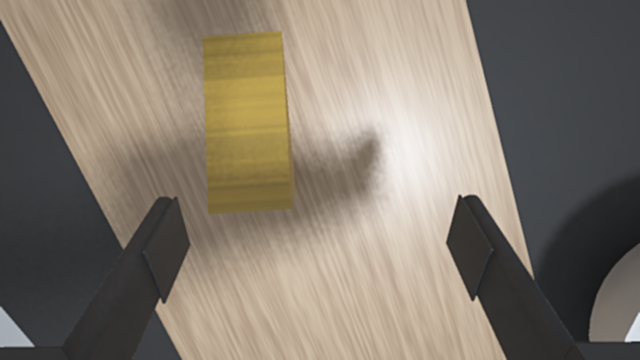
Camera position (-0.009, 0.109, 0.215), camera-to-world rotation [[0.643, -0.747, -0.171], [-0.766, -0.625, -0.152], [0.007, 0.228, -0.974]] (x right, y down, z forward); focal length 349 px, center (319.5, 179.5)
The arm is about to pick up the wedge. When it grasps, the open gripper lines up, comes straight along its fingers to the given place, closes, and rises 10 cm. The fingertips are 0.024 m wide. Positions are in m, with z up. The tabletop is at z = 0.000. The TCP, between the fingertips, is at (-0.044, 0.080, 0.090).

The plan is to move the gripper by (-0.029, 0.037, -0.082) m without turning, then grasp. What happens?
It's held firmly, and lifts cleanly.

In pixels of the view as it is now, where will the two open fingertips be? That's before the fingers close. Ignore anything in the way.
(157, 173) and (324, 172)

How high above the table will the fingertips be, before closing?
0.008 m
